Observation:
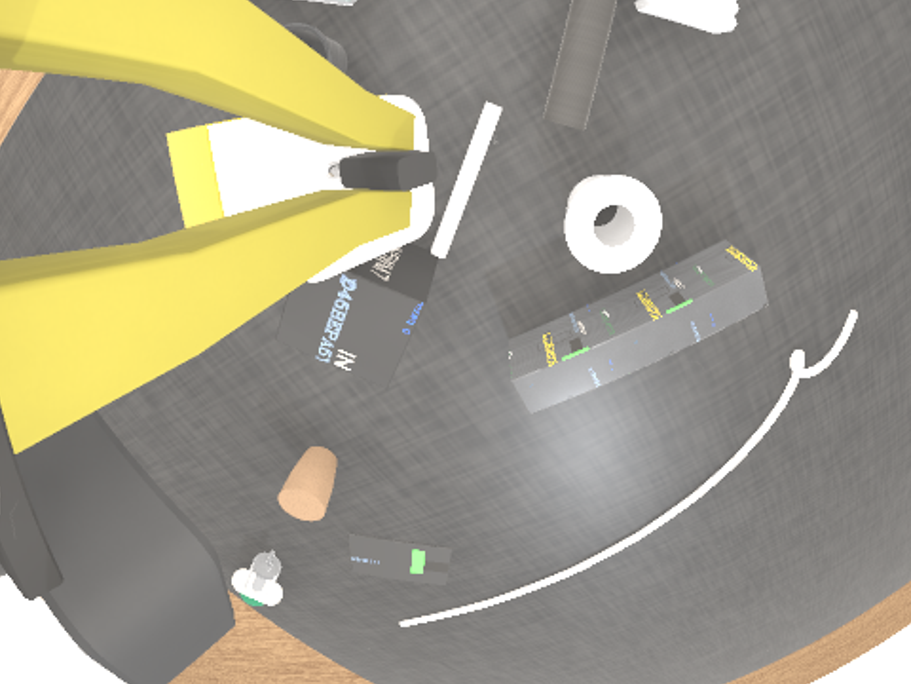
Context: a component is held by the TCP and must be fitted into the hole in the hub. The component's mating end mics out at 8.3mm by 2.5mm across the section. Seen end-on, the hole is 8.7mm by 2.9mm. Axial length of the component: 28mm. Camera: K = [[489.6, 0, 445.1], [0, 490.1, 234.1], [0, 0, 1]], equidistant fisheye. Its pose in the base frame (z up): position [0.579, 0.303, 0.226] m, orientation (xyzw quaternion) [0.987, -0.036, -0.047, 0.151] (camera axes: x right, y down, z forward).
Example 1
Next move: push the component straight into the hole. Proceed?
Yes. It's lined up and straight, so guide it straight in.
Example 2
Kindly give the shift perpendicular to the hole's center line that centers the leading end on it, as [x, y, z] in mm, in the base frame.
[0.1, 0.0, -0.1]
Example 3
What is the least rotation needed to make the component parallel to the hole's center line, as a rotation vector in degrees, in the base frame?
[0, 0, 0]
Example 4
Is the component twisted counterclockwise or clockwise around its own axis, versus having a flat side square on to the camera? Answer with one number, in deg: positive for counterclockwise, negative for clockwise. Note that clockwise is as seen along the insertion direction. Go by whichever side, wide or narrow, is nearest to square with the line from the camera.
13
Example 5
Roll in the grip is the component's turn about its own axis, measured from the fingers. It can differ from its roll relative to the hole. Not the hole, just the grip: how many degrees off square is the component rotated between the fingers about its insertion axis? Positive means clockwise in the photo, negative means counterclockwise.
-14°
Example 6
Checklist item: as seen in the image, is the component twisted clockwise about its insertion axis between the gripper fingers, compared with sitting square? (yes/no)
No
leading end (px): (342, 168)
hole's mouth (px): (341, 168)
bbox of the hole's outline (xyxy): [328, 161, 353, 176]
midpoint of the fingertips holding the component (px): (393, 170)
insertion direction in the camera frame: [-0.76, -0.11, 0.64]
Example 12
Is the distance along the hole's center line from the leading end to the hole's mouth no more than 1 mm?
yes
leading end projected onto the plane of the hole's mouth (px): (341, 168)
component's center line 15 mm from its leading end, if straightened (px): (379, 169)
